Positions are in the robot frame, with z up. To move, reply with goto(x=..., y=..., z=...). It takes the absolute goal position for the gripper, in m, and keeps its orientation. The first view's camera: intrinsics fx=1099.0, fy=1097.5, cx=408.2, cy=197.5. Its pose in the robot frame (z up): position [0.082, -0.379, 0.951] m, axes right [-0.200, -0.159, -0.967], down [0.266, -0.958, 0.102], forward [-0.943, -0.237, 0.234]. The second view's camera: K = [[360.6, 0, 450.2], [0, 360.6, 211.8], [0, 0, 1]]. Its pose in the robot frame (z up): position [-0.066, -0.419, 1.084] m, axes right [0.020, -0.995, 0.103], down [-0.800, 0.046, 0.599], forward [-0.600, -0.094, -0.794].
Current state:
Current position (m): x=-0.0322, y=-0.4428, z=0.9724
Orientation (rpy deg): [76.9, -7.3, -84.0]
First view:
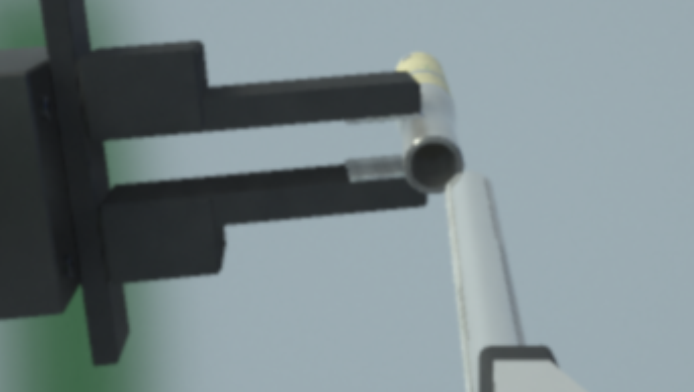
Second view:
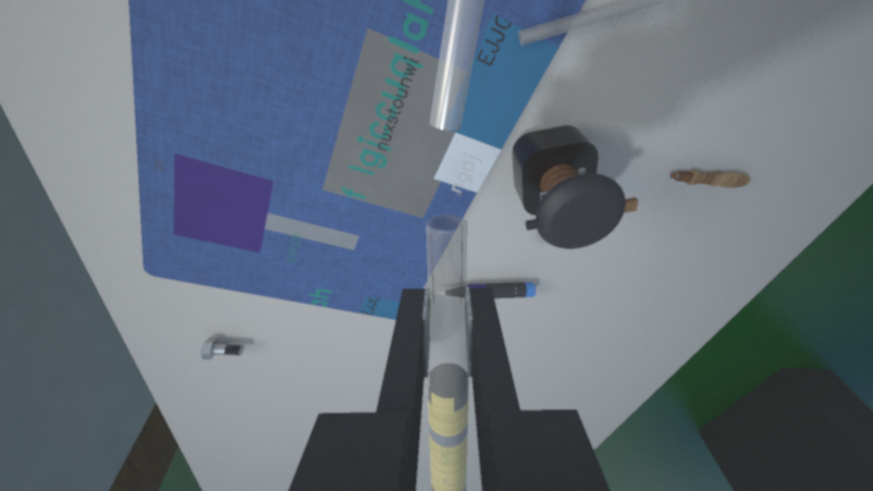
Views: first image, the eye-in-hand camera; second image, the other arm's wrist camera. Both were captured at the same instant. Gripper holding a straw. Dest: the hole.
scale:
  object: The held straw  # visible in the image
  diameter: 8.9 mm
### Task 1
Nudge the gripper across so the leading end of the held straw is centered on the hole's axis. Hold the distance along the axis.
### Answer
goto(x=-0.0310, y=-0.4426, z=0.9779)
